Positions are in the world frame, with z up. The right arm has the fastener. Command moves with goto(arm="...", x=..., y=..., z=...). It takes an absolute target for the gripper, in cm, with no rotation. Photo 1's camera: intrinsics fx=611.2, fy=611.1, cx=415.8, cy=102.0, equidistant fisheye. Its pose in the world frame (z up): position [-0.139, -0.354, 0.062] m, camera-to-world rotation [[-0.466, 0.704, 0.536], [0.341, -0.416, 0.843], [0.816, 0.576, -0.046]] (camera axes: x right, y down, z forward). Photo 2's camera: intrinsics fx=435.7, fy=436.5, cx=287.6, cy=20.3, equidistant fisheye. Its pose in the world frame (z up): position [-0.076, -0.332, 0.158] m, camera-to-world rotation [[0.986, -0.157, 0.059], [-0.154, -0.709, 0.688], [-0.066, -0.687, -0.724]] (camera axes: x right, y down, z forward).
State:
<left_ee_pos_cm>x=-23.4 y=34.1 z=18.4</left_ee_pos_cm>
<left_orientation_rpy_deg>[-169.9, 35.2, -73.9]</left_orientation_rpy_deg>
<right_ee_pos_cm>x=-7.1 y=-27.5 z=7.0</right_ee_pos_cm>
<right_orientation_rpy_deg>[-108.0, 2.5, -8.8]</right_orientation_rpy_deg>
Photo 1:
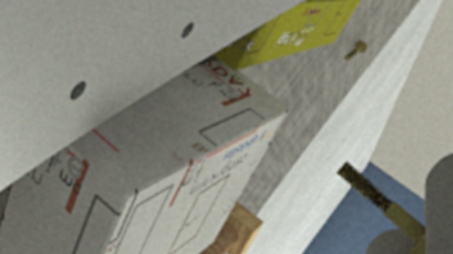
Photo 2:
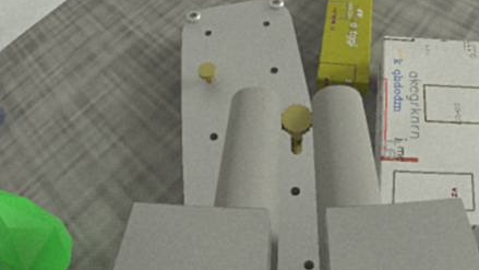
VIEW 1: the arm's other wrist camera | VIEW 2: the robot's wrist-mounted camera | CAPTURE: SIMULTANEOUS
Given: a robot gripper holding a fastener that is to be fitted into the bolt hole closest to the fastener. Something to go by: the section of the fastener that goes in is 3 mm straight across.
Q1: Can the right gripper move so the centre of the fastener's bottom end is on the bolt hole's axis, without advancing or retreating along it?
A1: goto(arm="right", x=-7.3, y=-27.2, z=7.0)
